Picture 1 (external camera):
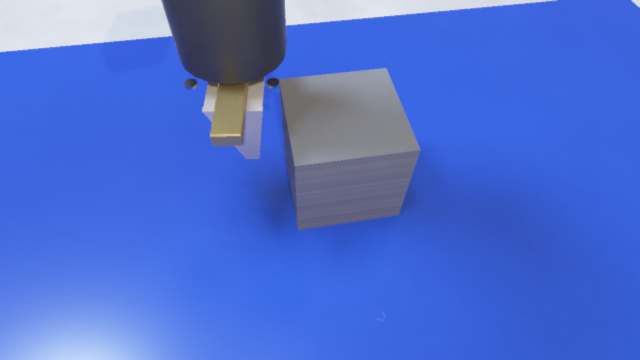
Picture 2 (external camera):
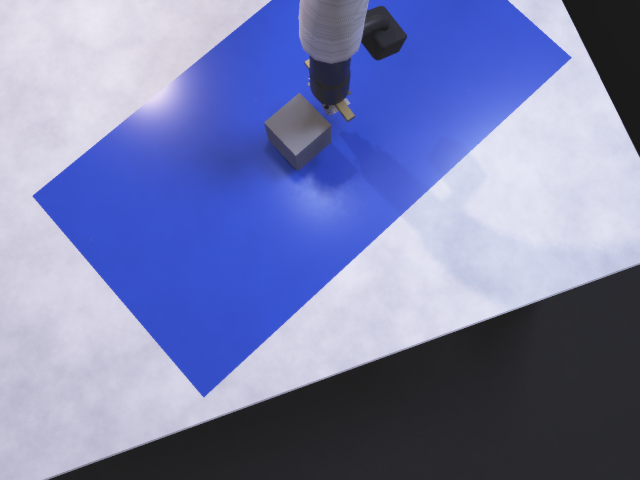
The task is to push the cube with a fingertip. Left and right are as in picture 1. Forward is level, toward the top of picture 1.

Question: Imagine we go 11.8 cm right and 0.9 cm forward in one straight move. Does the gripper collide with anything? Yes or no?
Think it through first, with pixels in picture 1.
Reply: Path of the gripper's tip: [253, 153] to [473, 143]
Height above the table: 2.9 cm to 2.9 cm
After 0.9 cm, a finger hits the cube at [281, 93].
Answer: Yes
